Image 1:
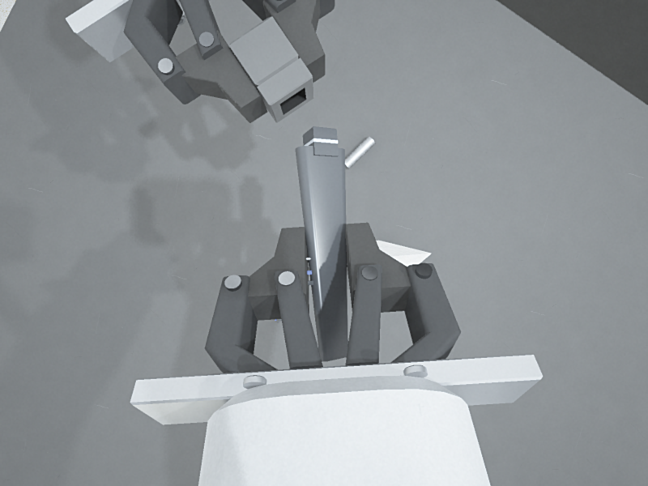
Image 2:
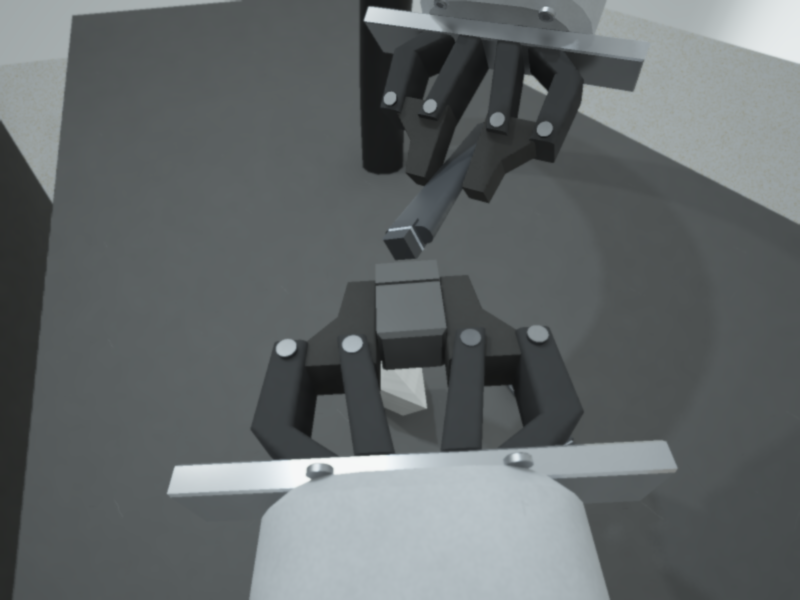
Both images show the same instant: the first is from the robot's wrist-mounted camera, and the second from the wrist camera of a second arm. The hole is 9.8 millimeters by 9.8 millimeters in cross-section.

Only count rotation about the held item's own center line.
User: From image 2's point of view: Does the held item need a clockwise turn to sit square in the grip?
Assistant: Yes

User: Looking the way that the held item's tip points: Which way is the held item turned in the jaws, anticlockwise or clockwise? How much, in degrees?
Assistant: Clockwise, 27°

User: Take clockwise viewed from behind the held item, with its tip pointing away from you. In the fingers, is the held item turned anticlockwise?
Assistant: No

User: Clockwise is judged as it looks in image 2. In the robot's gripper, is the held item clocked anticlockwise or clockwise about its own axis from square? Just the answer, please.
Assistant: Anticlockwise
